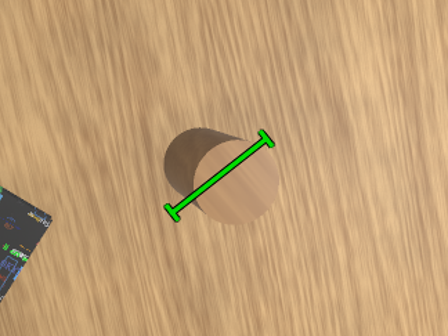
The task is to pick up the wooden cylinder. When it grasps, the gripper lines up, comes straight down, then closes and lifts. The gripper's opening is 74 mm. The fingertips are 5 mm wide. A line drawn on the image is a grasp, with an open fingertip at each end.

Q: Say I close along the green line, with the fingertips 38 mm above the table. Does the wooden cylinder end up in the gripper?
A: Yes
